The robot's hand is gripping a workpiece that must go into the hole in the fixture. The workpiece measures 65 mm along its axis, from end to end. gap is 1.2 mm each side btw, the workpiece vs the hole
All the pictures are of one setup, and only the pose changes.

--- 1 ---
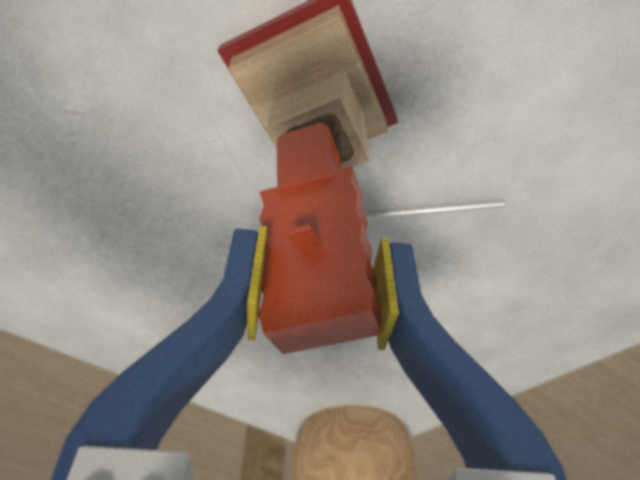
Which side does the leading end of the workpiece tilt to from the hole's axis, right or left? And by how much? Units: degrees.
left, 5°
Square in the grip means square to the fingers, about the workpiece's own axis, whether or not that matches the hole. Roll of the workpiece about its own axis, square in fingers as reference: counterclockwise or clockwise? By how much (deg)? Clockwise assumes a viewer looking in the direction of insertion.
counterclockwise, 23°
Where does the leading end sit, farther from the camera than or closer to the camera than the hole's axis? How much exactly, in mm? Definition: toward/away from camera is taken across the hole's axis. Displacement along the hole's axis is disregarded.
closer, 3.0 mm
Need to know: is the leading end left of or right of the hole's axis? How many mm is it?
left, 3.6 mm
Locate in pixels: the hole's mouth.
(319, 145)
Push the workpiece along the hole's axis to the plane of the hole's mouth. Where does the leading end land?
(309, 136)
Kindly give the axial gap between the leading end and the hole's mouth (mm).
6.8 mm

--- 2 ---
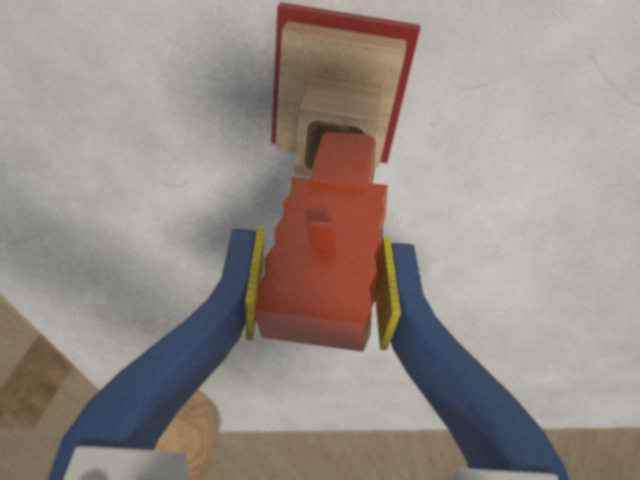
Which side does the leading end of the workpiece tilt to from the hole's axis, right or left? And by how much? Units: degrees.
right, 1°
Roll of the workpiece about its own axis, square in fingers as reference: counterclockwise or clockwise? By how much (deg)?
counterclockwise, 10°
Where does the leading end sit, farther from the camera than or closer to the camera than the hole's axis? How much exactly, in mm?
closer, 4.0 mm
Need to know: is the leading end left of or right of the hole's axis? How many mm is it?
right, 5.3 mm
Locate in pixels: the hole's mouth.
(333, 149)
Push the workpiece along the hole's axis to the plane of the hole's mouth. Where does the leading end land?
(351, 142)
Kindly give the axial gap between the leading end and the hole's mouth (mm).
7.6 mm

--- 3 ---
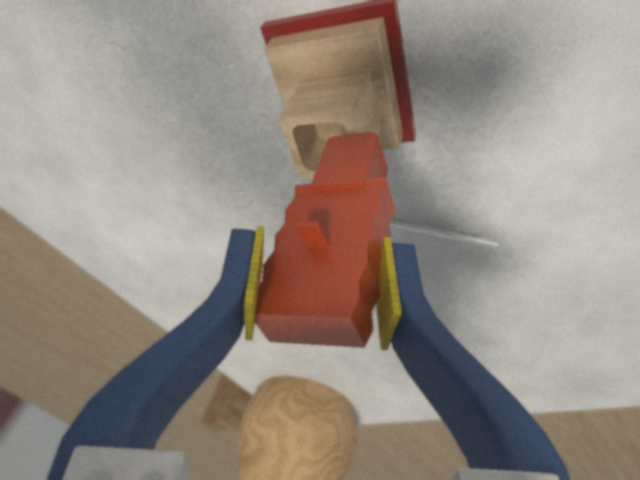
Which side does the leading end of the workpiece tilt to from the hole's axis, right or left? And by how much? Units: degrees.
left, 2°
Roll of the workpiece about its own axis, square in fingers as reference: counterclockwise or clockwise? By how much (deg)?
counterclockwise, 25°
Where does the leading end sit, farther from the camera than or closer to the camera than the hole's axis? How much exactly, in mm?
closer, 9.8 mm
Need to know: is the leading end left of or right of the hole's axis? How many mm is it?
right, 11.7 mm
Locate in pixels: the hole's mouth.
(323, 147)
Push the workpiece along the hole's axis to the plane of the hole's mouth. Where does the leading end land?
(363, 138)
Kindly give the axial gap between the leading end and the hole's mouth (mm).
9.3 mm

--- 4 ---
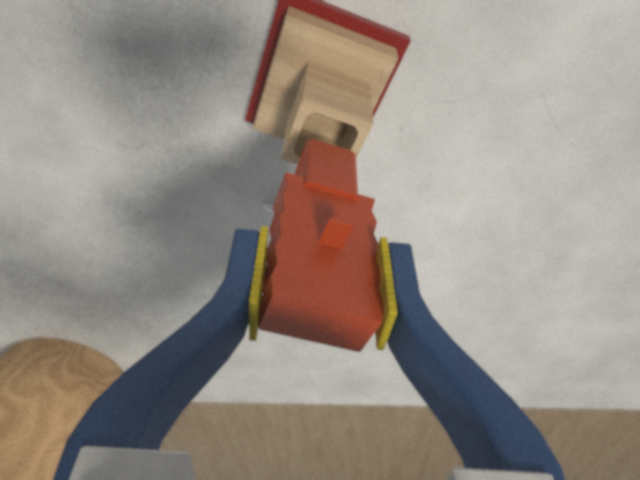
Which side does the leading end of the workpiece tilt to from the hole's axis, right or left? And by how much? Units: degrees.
left, 1°
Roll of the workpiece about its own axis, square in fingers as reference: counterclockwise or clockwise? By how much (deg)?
clockwise, 13°
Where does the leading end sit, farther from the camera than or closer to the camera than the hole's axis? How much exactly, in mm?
closer, 0.9 mm
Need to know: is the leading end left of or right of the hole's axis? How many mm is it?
right, 0.3 mm
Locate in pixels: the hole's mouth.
(325, 142)
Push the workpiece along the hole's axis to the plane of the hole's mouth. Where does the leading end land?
(326, 140)
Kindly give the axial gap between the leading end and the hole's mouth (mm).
15.8 mm

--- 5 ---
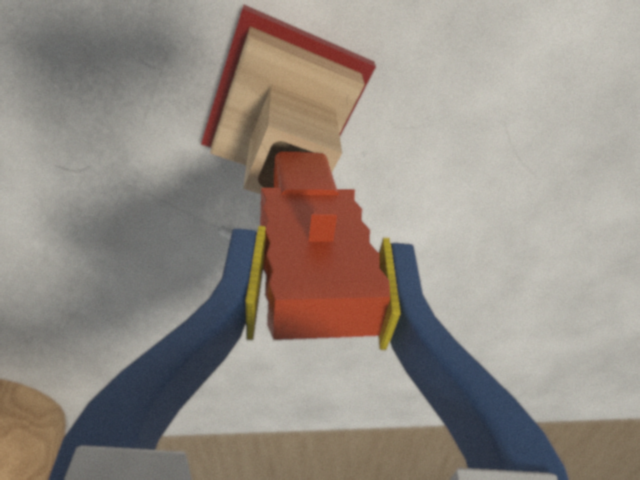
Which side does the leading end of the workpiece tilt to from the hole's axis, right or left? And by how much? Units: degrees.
left, 6°
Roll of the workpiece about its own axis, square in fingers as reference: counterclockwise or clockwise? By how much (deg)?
0°
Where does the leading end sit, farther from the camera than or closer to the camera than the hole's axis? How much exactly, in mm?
0.0 mm
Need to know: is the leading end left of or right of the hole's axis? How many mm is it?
right, 2.8 mm
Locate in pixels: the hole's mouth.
(291, 171)
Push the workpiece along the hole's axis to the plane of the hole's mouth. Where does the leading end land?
(299, 171)
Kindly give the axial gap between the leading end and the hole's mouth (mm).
1.6 mm

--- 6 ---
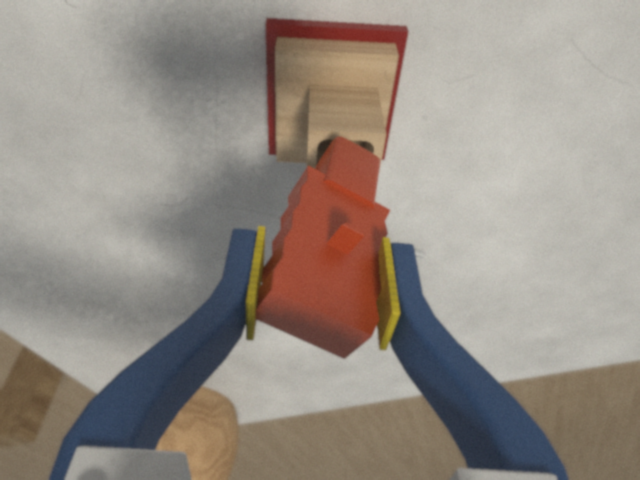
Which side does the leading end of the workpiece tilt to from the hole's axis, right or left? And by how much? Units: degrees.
right, 10°
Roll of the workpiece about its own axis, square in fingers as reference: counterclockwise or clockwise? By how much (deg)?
clockwise, 21°
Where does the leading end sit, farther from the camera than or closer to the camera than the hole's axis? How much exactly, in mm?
closer, 5.9 mm
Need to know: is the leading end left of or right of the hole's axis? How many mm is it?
right, 1.2 mm
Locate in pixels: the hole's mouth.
(344, 163)
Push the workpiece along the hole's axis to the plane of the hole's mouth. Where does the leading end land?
(346, 149)
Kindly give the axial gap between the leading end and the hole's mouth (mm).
8.4 mm

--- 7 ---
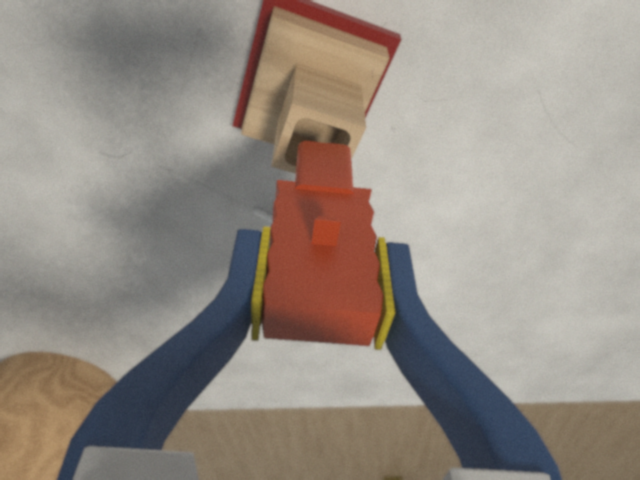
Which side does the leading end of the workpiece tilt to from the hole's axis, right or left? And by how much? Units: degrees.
0°
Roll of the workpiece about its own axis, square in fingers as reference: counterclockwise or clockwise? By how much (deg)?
0°
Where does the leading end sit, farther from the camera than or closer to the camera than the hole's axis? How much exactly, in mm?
farther, 0.5 mm
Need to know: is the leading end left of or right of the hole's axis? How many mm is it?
right, 2.0 mm
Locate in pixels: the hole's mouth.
(317, 147)
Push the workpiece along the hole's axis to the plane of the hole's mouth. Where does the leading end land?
(322, 149)
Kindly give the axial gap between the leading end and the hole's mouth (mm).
8.9 mm

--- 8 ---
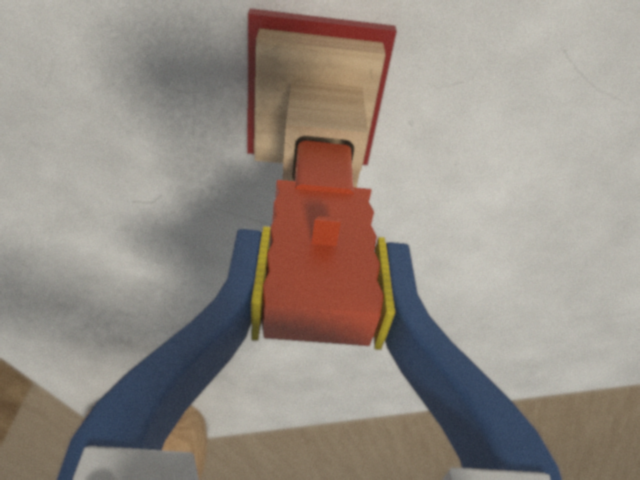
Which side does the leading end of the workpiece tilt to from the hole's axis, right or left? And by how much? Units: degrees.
0°
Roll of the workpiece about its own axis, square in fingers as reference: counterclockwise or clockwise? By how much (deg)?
0°
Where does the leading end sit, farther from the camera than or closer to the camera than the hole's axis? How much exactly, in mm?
0.0 mm
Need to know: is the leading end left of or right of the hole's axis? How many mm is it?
0.0 mm
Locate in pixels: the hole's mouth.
(322, 162)
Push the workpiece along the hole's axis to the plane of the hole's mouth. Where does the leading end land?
(322, 162)
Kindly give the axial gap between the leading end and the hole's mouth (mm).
0.5 mm
